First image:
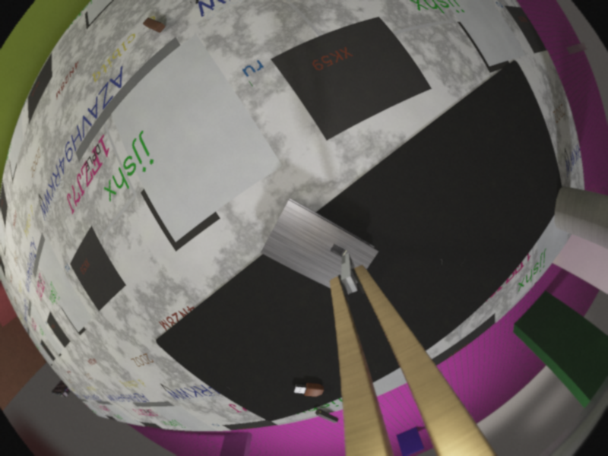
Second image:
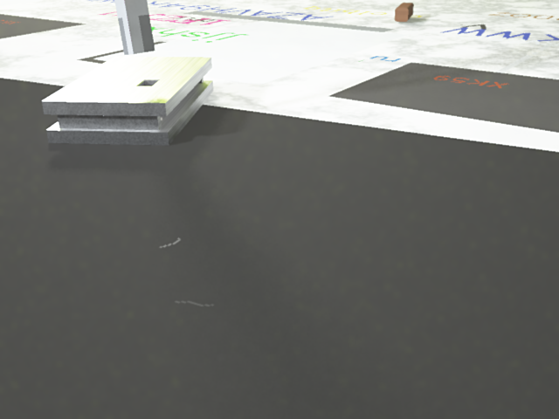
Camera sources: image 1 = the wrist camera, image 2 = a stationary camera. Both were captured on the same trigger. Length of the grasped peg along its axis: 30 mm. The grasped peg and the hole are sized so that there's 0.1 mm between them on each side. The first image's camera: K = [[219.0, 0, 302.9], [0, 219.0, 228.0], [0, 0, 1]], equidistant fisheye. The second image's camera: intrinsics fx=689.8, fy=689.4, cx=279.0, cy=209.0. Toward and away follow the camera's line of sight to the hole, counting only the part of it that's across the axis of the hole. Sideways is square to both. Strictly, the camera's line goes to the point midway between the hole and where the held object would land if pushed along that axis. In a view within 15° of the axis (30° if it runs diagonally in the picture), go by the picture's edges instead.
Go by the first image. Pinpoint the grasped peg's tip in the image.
[348, 260]
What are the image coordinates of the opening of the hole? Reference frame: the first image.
[338, 250]
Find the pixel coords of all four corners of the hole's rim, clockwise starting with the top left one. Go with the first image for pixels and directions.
[334, 244], [346, 250], [342, 256], [330, 250]
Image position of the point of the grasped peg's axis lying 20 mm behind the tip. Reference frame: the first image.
[348, 275]
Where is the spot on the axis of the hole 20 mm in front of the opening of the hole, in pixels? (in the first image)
[343, 262]
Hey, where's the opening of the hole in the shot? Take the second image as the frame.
[147, 82]
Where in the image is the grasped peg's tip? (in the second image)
[139, 53]
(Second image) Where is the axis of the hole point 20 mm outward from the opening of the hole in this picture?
[142, 24]
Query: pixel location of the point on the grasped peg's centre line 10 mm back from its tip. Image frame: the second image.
[134, 22]
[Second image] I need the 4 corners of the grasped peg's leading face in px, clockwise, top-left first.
[124, 55], [146, 51], [155, 51], [133, 54]
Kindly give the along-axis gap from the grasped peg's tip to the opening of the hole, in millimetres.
11.5 mm
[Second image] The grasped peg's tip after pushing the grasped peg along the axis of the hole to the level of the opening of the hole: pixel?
[143, 86]
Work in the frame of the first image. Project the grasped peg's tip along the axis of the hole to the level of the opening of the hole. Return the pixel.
[344, 254]
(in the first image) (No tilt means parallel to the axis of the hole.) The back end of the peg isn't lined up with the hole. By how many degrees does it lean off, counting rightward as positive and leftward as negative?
-9°
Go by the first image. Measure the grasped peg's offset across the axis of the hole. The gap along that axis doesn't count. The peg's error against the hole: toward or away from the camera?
Away
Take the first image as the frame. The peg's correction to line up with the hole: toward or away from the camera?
Toward
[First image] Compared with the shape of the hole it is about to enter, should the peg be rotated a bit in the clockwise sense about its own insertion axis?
No
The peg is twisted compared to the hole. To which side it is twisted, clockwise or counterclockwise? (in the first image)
Clockwise
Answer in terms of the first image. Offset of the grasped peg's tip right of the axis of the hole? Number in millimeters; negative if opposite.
3.0
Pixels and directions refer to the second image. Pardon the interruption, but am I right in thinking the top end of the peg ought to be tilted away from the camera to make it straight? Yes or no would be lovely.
No
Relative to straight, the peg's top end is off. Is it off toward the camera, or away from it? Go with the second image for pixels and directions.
away
